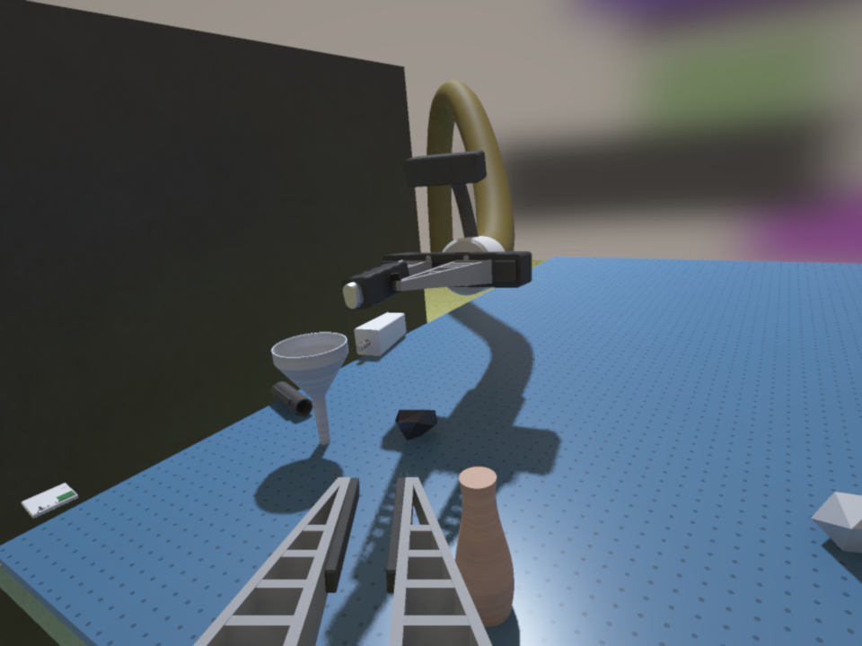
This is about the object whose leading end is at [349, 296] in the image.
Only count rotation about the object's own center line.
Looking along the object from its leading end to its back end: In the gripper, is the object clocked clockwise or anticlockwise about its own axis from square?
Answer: anticlockwise
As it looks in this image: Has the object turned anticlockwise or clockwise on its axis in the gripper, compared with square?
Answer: anticlockwise
